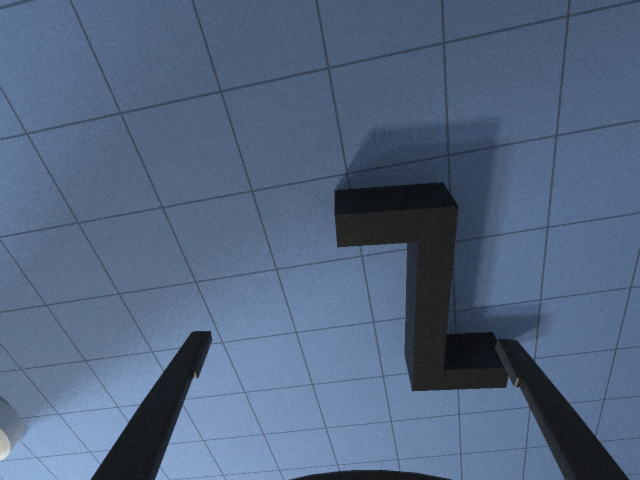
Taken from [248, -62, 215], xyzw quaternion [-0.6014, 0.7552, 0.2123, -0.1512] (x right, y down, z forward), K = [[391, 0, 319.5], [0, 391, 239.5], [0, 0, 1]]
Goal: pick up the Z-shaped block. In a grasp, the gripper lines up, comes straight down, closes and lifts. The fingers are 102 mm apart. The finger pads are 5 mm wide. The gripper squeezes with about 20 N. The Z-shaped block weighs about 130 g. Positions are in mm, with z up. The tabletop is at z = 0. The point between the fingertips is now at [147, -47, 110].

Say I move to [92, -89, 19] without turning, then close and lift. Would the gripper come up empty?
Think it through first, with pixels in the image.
Open fingertips: [346, 284] and [513, 288]
Their height above the table: 19 mm
Way in: clear.
The fingers overlap it by 13 mm from their tips.
Width at the pads: 19 mm
Once gripped, the pads press on it about 5° from head-on.
Weight: about 130 g
Center of mass: [426, 295], 10 mm horizontally from the middle of where it's gripped
The pads can hold that.
Answer: No

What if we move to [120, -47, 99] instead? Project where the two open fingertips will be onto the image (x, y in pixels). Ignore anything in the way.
[242, 360] and [486, 367]

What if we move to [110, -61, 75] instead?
[284, 332] and [498, 338]

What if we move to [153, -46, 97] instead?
[211, 299] and [478, 305]

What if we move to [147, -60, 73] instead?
[260, 270] and [493, 275]

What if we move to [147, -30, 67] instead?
[201, 273] and [422, 278]

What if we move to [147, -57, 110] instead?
[236, 330] and [524, 338]

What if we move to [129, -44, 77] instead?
[238, 313] and [461, 319]

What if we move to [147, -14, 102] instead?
[137, 333] and [398, 340]
